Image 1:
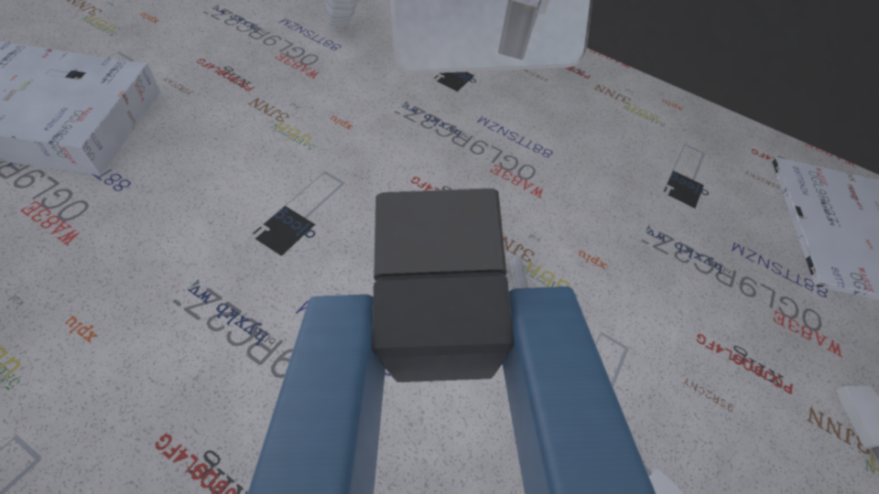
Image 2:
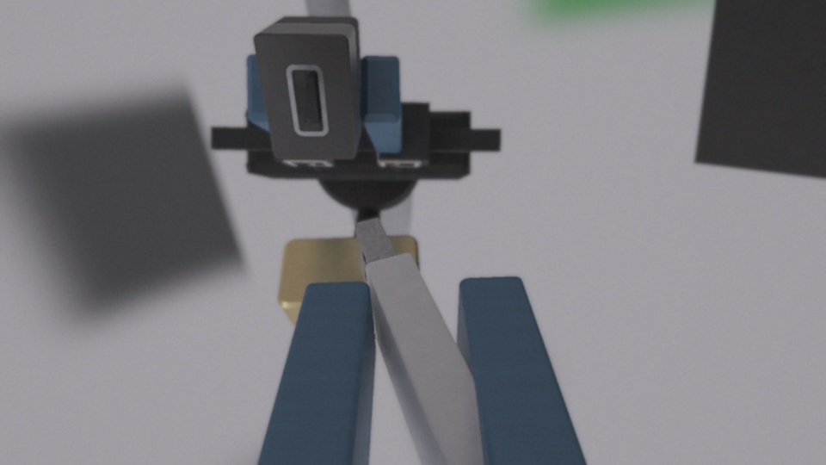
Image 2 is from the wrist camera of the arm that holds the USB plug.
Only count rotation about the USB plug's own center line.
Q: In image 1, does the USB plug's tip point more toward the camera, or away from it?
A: toward

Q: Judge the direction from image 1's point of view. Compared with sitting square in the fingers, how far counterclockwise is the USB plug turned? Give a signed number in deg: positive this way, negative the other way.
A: 2

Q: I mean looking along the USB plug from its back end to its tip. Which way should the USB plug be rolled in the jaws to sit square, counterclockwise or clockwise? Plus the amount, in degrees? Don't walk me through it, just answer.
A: counterclockwise, 2°
